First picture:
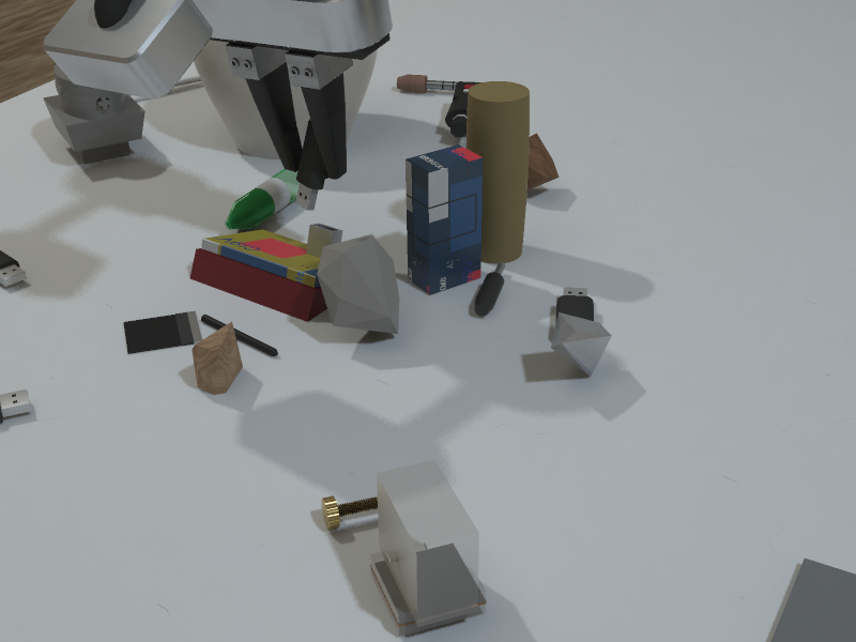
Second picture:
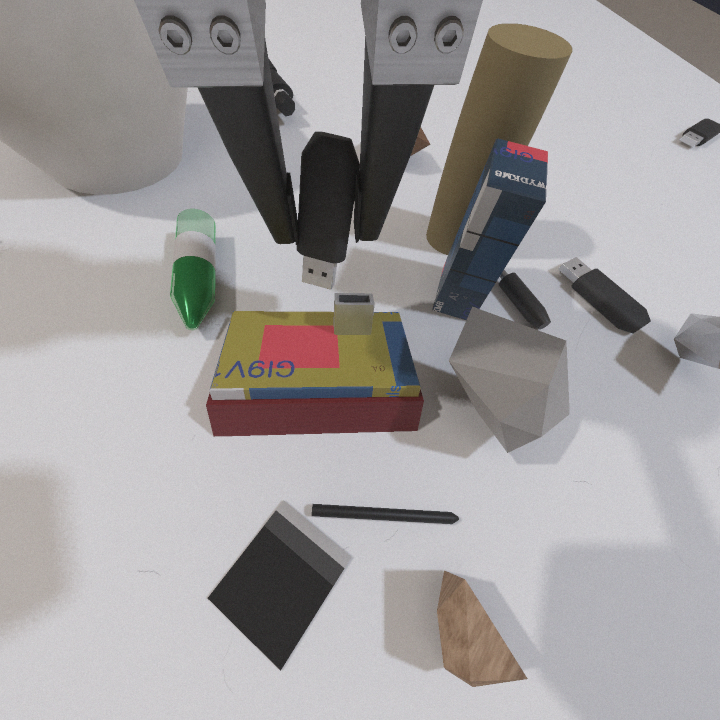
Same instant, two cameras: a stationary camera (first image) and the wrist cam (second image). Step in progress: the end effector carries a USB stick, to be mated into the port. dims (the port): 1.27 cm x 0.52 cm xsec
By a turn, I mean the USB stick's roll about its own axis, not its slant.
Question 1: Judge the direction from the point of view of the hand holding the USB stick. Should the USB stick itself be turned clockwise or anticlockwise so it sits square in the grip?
anticlockwise
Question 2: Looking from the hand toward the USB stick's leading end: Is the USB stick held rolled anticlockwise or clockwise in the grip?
clockwise
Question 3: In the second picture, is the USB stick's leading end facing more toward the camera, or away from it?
away
